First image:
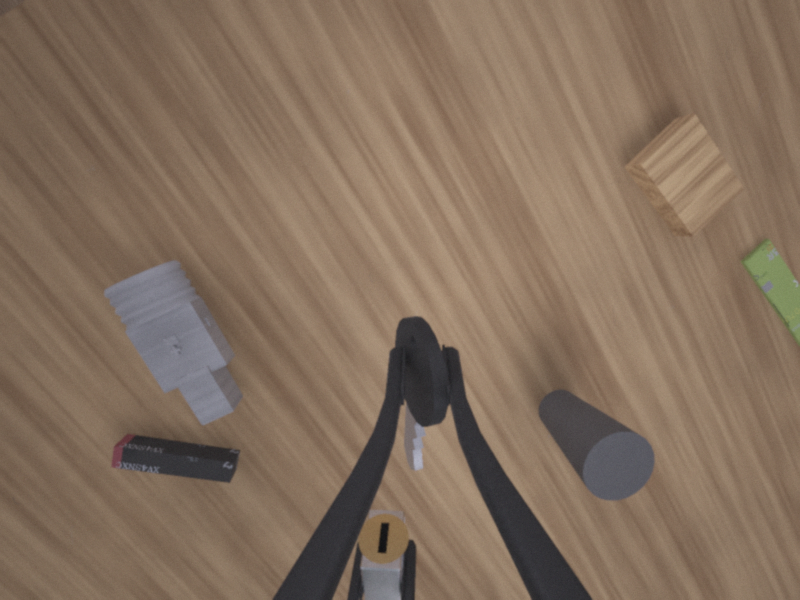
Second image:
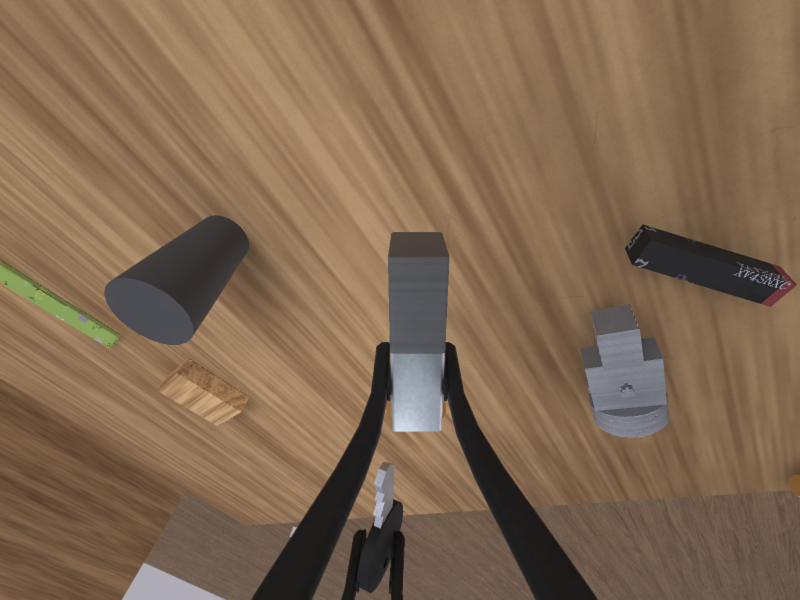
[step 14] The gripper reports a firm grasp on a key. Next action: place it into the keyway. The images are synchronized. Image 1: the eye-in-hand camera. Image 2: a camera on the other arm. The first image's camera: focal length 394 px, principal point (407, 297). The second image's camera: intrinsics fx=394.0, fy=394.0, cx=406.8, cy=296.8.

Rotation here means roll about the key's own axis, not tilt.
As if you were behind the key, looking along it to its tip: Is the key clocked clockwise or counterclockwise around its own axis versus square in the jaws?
counterclockwise
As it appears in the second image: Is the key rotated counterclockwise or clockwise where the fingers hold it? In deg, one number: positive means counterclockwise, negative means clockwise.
-21
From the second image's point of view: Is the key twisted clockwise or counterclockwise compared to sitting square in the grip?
clockwise
